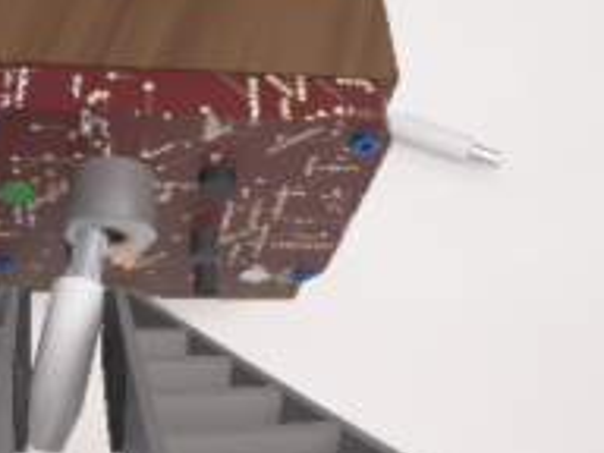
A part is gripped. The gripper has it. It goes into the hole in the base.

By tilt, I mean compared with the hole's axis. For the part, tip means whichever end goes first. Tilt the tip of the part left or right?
Left
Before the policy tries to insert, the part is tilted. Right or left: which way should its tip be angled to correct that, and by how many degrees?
Left, 9 degrees
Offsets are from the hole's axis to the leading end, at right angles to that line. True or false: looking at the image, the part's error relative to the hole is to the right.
False
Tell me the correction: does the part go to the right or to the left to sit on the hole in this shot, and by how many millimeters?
To the right, 2.9 millimeters
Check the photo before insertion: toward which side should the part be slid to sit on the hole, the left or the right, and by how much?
The right, 2.9 mm
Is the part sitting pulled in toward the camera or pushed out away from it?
Pulled in toward the camera, 4.4 mm.
